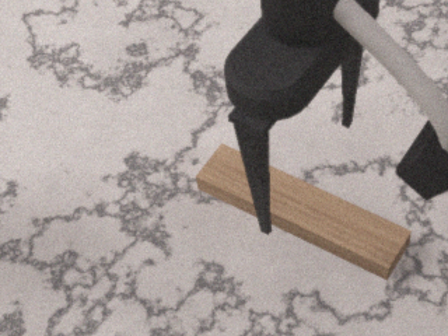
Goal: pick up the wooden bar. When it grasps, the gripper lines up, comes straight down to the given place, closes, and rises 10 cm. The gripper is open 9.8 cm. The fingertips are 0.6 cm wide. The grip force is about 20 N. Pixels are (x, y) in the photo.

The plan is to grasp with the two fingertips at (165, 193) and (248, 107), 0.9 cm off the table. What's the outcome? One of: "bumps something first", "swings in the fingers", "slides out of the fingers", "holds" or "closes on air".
closes on air
